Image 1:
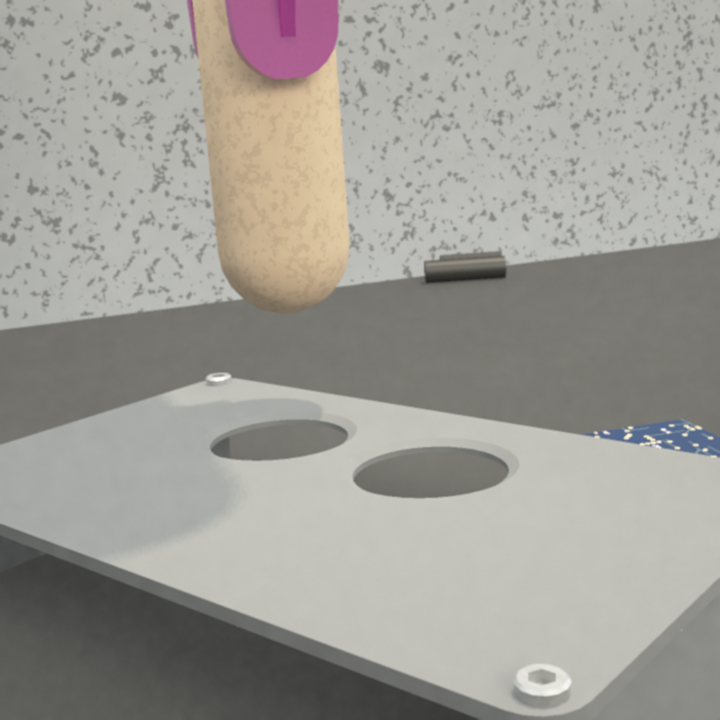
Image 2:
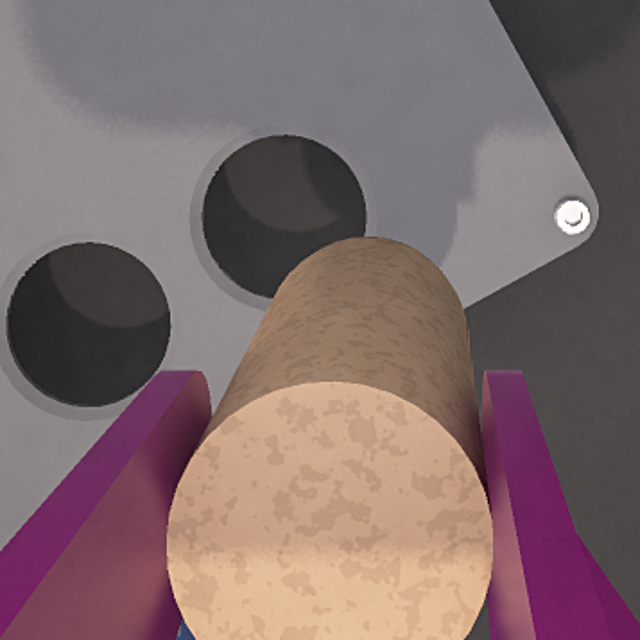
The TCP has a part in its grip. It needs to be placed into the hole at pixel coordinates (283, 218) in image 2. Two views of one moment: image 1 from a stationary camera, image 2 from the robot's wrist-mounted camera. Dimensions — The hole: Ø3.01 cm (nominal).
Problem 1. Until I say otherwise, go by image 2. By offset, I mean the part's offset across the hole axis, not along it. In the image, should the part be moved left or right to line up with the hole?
Left
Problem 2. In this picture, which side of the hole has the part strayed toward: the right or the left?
It has strayed toward the right.
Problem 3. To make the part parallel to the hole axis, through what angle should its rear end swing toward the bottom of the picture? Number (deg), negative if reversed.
0.0
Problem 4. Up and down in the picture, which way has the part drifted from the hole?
Down
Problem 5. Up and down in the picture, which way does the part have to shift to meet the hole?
Up
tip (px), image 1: [289, 310]
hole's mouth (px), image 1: [278, 434]
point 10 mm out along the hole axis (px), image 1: [274, 390]
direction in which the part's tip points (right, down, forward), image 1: [0.07, 0.97, 0.24]
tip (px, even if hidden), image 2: [371, 311]
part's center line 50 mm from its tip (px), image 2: [347, 446]
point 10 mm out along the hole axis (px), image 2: [275, 231]
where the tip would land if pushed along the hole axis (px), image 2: [378, 272]
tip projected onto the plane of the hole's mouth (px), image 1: [297, 408]
